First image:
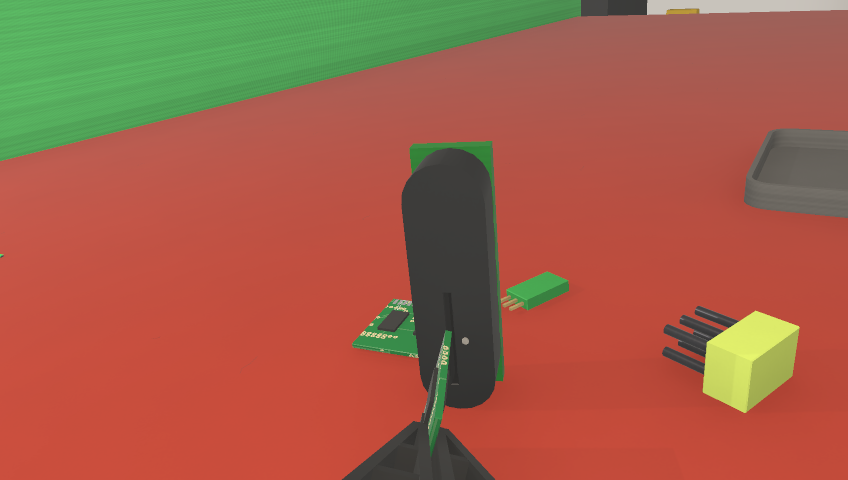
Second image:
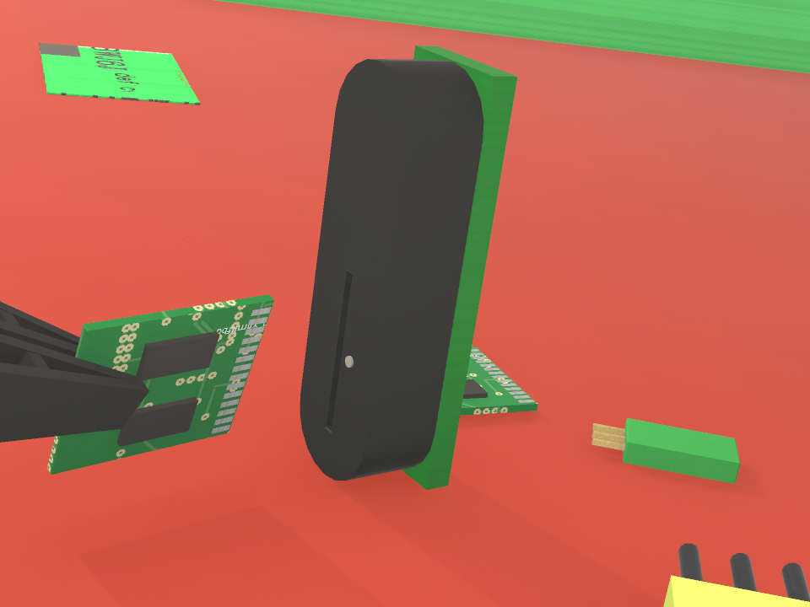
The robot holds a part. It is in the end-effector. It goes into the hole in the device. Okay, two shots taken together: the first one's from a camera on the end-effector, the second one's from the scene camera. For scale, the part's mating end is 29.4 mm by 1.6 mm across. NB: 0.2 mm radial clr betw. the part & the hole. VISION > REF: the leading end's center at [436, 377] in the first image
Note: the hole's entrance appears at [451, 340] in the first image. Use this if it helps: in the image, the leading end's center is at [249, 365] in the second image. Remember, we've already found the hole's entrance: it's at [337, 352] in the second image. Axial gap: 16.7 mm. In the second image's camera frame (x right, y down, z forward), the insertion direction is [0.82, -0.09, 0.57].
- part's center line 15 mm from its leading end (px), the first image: [431, 415]
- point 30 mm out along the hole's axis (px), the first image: [430, 407]
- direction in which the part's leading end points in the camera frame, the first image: [0.09, -0.39, 0.91]
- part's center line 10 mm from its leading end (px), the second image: [198, 375]
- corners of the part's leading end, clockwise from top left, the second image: [270, 294], [275, 300], [229, 432], [224, 426]
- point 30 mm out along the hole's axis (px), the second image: [180, 373]
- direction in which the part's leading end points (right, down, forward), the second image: [0.75, -0.14, 0.65]
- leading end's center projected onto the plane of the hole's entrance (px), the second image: [333, 354]
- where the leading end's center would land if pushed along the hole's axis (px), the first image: [447, 342]

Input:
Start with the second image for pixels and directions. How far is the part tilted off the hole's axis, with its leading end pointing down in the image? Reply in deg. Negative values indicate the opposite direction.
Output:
-3

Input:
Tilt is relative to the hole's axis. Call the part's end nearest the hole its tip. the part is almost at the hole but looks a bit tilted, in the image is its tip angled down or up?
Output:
its tip is angled up.

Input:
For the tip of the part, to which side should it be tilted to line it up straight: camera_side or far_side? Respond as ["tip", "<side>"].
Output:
["tip", "camera_side"]

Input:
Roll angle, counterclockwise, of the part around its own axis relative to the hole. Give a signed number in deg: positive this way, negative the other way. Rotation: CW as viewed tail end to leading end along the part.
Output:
-17

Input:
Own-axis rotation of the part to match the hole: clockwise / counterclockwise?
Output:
counterclockwise

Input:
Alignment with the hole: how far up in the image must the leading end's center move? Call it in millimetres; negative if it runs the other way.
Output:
0

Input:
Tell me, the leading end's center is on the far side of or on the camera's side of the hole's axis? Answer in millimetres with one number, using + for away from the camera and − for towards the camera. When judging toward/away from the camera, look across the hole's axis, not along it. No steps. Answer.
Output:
1

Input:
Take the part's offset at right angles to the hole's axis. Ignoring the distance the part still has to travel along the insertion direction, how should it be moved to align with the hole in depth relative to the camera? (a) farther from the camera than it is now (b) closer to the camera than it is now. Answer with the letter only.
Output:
b
